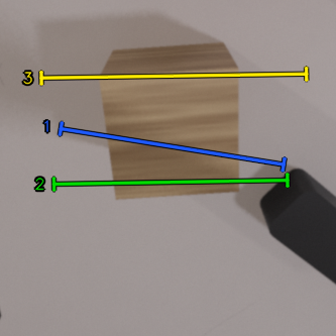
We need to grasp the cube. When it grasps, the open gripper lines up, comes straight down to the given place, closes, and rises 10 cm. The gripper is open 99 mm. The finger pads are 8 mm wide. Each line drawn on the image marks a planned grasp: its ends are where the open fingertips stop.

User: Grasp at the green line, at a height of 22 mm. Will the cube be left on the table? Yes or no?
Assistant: Yes
